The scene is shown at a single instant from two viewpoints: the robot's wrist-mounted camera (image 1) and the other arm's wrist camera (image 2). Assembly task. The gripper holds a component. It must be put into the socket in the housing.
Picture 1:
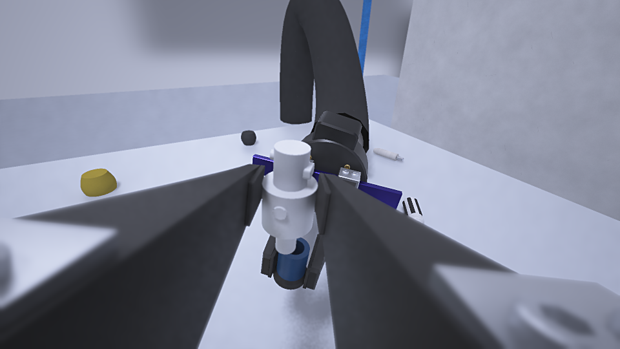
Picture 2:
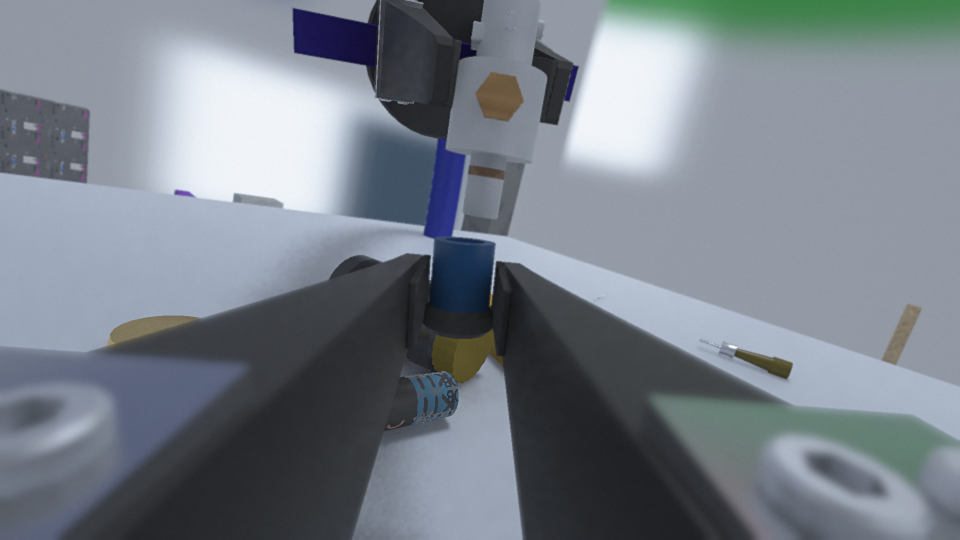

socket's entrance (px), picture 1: (294, 247)
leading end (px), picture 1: (285, 247)
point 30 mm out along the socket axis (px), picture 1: (302, 202)
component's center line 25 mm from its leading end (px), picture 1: (288, 205)
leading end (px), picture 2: (479, 216)
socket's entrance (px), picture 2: (465, 240)
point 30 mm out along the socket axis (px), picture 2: (475, 120)
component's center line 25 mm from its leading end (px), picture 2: (494, 121)
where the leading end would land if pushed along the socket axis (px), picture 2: (477, 238)
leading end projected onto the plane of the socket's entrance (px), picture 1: (284, 255)

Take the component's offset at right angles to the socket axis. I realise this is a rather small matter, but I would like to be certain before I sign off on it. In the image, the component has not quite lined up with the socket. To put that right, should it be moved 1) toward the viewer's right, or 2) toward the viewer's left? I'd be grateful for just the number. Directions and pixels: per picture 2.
2

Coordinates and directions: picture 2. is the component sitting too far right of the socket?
yes

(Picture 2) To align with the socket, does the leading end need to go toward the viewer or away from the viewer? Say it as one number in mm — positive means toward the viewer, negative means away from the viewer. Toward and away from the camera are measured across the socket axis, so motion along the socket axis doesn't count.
7.6

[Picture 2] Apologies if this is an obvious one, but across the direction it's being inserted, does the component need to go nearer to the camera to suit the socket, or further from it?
nearer

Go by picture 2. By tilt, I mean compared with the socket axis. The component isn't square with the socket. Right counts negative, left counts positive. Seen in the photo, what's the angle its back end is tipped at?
-4°

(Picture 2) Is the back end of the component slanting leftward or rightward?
It slants rightward.

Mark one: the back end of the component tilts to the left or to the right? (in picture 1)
left

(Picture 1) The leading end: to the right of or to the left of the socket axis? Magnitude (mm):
4.7 mm left
